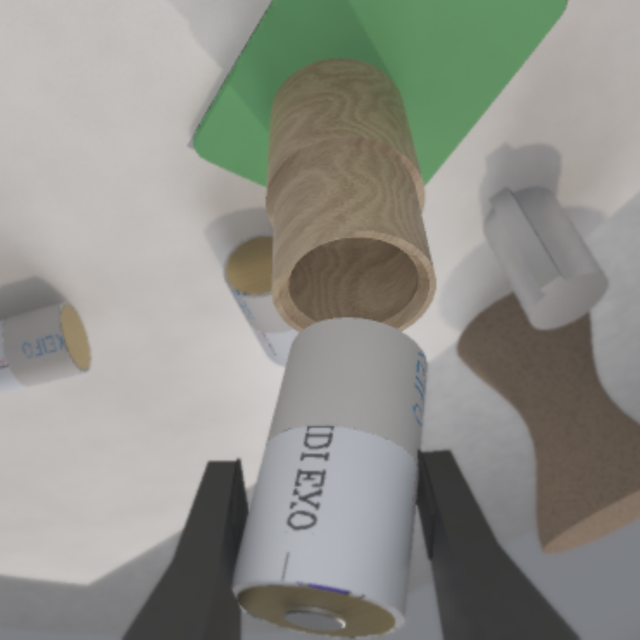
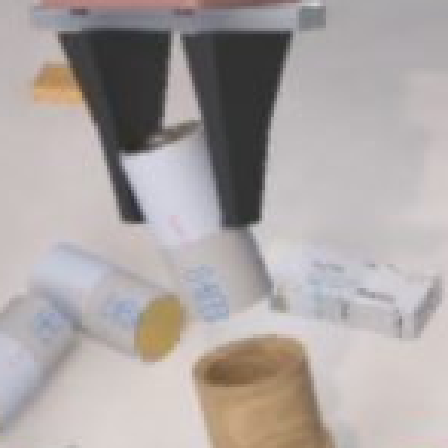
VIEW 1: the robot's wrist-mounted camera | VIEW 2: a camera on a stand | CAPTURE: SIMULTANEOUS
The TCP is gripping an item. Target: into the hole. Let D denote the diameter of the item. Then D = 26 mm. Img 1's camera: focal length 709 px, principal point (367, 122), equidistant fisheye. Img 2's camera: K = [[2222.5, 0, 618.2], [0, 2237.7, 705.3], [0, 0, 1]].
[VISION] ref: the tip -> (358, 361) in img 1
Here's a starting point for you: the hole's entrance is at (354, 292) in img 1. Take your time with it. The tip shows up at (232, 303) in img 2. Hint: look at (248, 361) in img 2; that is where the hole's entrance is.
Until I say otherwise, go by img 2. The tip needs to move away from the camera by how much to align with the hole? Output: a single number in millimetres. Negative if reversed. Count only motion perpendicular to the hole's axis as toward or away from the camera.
-0.4

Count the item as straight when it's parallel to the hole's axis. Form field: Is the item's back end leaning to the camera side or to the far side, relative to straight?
The back end leans 7° to the far side.

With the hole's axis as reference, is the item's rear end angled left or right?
Left

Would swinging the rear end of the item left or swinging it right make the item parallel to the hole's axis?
Right

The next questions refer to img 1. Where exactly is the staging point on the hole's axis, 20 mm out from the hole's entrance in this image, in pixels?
(362, 368)

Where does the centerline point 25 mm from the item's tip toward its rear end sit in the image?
(339, 476)

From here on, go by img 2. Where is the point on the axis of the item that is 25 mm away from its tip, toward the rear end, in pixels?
(198, 221)

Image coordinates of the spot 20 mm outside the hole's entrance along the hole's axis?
(233, 297)

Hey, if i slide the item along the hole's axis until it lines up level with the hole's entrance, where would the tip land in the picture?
(247, 360)

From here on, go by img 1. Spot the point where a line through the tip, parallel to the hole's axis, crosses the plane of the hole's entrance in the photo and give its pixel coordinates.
(351, 292)
